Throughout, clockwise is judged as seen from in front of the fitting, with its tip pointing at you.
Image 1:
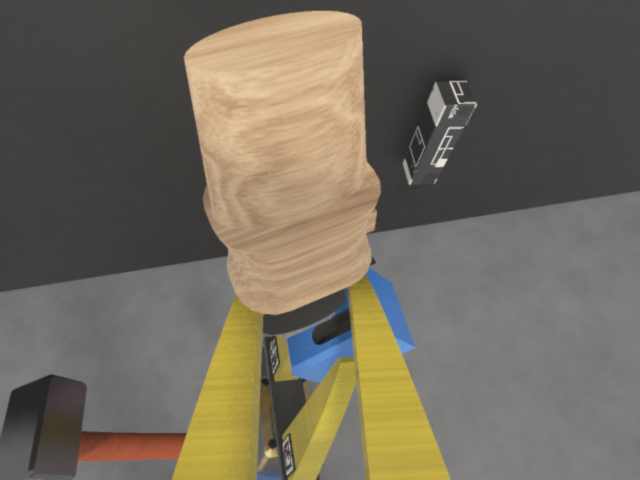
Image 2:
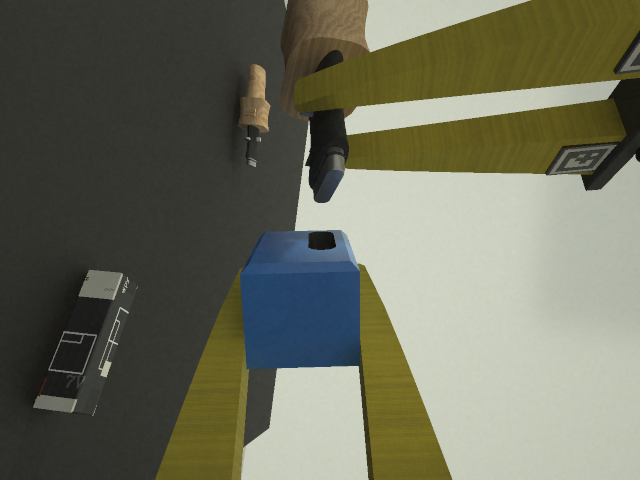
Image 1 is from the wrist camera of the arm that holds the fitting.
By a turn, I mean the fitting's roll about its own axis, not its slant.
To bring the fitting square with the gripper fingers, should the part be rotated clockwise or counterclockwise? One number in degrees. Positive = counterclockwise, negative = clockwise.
23

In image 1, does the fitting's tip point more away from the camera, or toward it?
away
